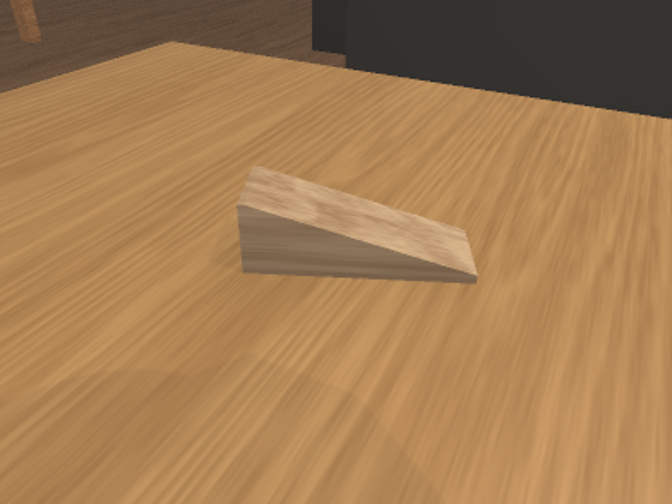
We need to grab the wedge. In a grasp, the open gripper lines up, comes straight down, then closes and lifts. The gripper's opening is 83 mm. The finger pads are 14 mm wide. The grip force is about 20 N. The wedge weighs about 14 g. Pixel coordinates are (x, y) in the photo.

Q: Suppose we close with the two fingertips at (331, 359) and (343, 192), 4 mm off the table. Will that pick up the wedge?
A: Yes.
